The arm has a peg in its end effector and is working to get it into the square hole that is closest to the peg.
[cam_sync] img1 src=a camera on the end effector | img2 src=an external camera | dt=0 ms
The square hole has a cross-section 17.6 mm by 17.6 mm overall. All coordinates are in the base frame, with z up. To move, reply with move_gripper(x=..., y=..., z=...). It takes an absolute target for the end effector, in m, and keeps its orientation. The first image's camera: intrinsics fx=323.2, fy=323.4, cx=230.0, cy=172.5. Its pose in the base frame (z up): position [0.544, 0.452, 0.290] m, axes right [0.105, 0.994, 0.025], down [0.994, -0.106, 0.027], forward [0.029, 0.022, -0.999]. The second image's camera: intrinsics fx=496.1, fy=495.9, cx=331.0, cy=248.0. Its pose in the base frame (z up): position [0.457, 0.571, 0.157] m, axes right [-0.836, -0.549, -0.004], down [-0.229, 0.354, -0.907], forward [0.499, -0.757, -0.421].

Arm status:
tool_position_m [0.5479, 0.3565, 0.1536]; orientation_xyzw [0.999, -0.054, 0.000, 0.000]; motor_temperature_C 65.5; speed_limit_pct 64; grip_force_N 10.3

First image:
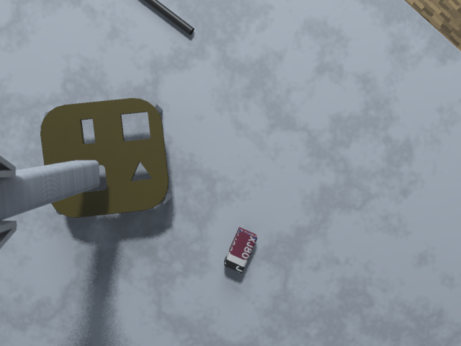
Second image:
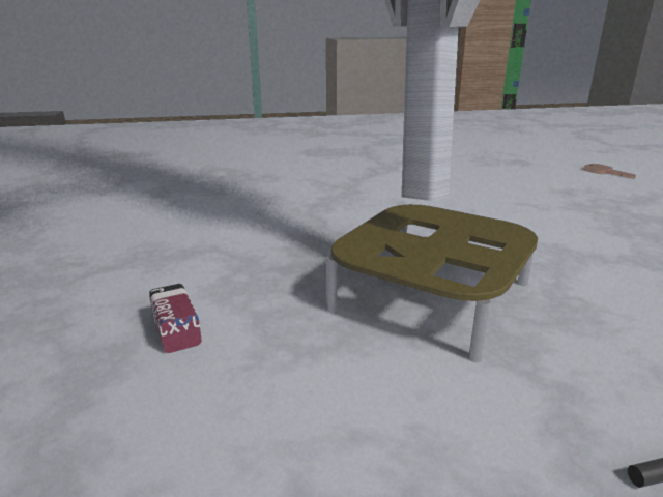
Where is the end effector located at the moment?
[0.5479, 0.3565, 0.1536]
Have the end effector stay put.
move_gripper(x=0.5479, y=0.3565, z=0.1536)
